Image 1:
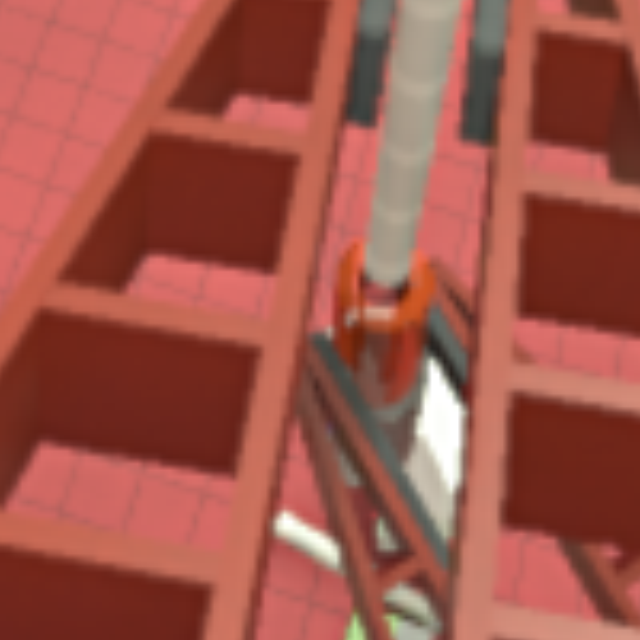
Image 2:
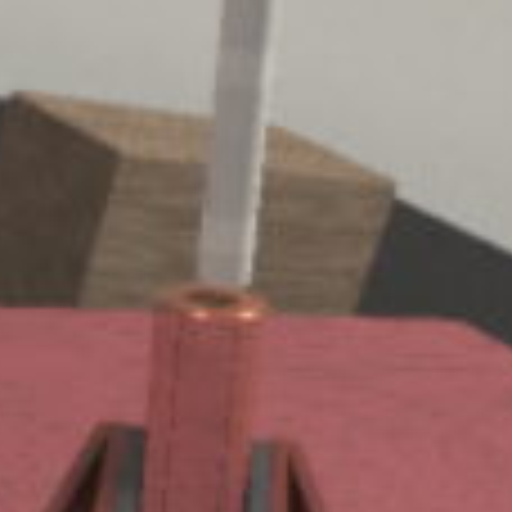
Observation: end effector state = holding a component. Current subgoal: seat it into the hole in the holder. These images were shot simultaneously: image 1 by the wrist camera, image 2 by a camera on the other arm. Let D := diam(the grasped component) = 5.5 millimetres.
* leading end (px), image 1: [387, 263]
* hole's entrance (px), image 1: [385, 281]
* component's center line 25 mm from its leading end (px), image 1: [400, 185]
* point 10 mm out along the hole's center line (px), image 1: [389, 251]
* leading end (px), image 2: [223, 280]
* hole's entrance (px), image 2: [211, 298]
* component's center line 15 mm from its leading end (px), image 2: [236, 139]
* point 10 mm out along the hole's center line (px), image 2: [220, 206]
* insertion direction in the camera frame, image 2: [-0.06, 0.95, 0.31]
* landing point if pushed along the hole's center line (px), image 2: [221, 296]
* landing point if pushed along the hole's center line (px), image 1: [386, 268]
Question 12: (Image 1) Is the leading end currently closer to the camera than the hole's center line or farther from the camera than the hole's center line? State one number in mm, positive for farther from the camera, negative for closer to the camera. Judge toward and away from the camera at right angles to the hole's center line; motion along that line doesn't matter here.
1.6
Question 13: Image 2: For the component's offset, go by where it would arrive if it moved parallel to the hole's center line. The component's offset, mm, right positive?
1.0 mm
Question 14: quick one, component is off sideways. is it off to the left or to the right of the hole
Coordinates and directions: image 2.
to the right
